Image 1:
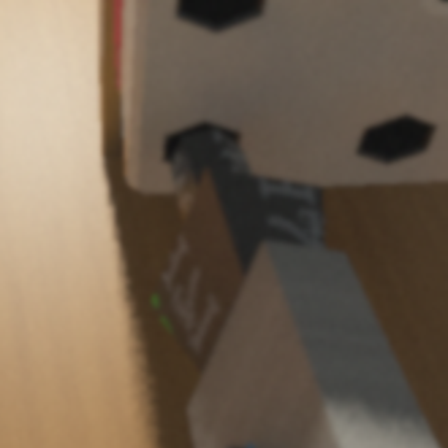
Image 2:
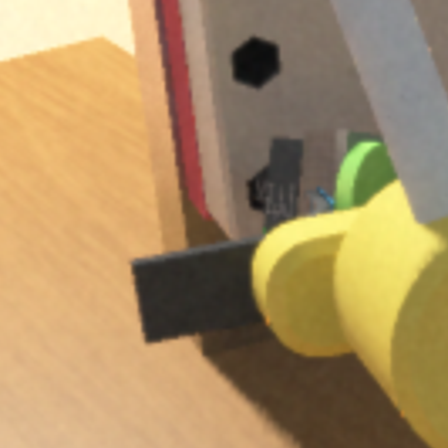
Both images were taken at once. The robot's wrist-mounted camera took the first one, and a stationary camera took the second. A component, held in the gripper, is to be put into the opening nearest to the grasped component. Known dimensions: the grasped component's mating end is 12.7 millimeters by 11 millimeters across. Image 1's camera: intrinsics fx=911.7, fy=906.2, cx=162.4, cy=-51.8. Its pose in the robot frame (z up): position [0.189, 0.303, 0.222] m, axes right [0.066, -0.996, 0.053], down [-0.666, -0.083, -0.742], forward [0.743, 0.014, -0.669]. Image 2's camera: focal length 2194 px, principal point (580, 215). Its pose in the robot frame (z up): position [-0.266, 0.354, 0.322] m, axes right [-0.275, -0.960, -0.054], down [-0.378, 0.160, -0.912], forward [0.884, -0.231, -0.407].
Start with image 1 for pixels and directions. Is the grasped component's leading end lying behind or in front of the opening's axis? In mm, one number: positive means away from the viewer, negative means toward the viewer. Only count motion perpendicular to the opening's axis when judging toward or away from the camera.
-2.1

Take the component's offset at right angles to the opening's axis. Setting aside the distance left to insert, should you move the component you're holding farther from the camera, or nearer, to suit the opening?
Farther

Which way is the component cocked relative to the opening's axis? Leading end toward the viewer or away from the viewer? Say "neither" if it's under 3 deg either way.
Away

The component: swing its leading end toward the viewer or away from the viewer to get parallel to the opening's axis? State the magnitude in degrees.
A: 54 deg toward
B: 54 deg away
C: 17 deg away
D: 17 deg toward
D

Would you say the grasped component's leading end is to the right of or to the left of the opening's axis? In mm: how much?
0.5 mm right

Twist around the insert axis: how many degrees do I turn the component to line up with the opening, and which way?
18°, counterclockwise
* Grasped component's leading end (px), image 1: (205, 156)
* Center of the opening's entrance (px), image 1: (201, 147)
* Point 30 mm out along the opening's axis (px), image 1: (224, 316)
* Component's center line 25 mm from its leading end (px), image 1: (240, 263)
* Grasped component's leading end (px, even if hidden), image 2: (274, 187)
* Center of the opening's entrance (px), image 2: (271, 190)
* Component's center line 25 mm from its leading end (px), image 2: (304, 189)
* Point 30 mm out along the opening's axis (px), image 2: (305, 230)
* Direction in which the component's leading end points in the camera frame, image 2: [-0.43, -0.04, 0.90]
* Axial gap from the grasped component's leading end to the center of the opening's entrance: 3.4 mm
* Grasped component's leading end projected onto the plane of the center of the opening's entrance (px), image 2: (271, 183)
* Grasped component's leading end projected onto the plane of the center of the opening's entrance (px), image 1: (203, 139)
